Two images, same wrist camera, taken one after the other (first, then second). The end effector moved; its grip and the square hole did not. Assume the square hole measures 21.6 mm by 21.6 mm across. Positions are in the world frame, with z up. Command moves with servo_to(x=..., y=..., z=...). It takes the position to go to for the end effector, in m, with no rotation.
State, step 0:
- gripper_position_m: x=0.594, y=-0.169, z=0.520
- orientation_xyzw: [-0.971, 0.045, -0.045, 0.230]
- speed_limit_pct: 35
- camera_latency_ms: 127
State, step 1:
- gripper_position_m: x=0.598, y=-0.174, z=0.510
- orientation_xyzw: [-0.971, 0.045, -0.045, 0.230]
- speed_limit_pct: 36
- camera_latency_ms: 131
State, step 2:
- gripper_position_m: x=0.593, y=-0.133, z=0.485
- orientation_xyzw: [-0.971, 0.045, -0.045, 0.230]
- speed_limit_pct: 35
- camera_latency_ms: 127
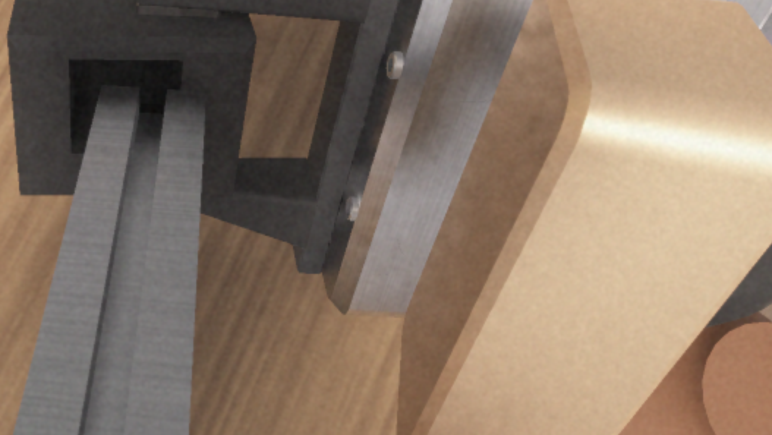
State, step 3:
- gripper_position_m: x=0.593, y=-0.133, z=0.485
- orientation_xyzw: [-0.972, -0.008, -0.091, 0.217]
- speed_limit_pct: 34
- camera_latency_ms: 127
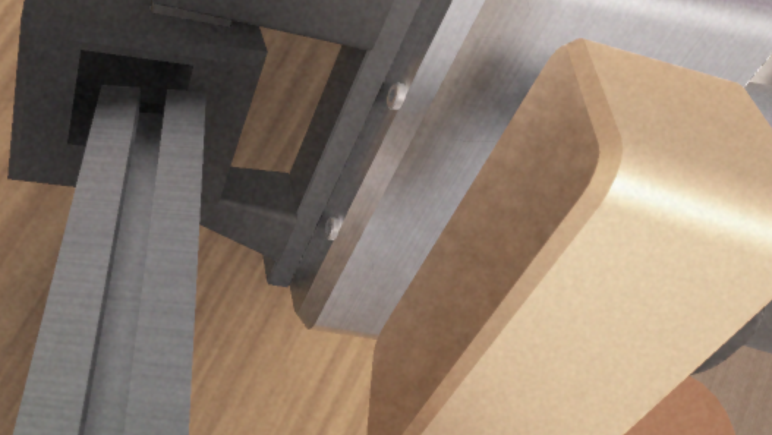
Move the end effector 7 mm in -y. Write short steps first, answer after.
Now at x=0.593, y=-0.133, z=0.485
Move by x=0.000, y=-0.007, z=0.000
x: 0.593 + 0.000 = 0.593
y: -0.133 - 0.007 = -0.140
z: 0.485 + 0.000 = 0.485
So: servo_to(x=0.593, y=-0.140, z=0.485)
